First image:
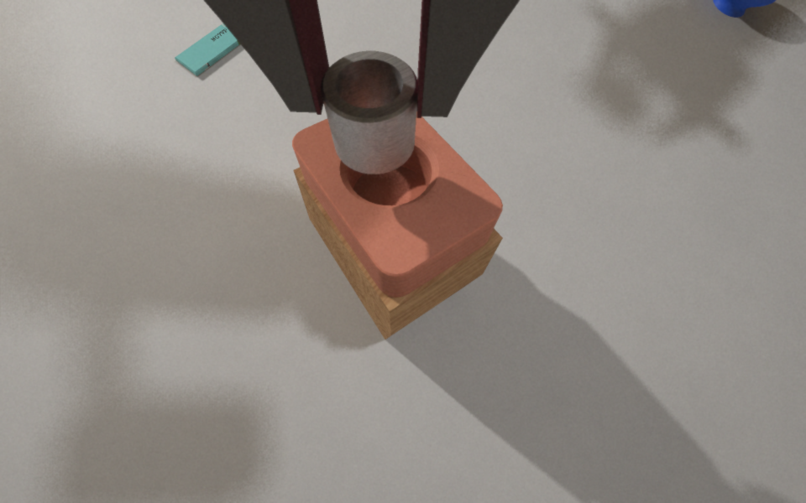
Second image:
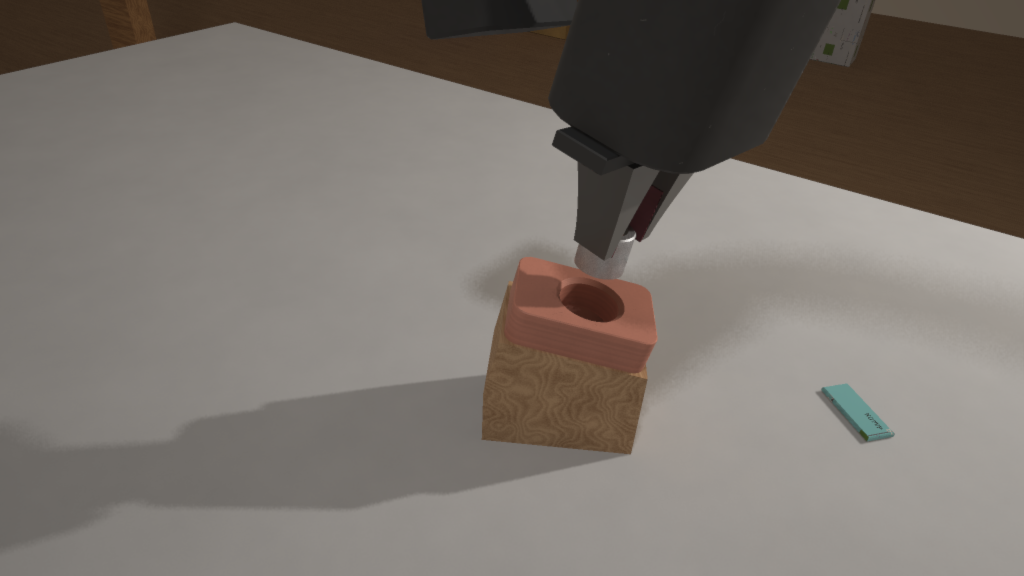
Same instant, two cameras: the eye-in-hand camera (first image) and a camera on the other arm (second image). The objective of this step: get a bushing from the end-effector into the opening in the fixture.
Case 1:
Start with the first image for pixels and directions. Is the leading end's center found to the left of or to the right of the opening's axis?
Left
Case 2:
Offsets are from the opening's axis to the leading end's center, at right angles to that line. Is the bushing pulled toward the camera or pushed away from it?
pulled
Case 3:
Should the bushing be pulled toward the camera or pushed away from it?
pushed
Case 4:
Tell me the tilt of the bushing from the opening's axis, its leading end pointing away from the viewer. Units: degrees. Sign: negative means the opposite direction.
4
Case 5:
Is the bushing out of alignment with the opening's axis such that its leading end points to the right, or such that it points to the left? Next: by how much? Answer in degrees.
0°
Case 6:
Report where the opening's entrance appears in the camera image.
x=389, y=166
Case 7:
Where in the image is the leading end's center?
x=374, y=140
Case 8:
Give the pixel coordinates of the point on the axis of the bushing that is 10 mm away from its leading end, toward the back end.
x=372, y=112
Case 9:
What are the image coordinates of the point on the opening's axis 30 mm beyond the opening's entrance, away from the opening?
x=386, y=79
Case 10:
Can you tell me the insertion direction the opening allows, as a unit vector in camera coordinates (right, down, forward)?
[-0.01, 0.45, 0.89]
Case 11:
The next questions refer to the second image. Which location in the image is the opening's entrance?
x=590, y=298
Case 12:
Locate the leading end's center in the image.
x=598, y=265
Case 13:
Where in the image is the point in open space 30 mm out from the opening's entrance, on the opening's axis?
x=613, y=241
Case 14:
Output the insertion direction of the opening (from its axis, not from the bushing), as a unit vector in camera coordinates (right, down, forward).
[-0.24, 0.78, 0.57]
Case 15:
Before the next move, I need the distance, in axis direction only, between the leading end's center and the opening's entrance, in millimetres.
14 mm
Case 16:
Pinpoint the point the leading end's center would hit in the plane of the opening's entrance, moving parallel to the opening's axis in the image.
x=588, y=291
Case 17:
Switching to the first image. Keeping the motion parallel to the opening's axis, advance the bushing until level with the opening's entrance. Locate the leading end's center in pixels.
x=377, y=175
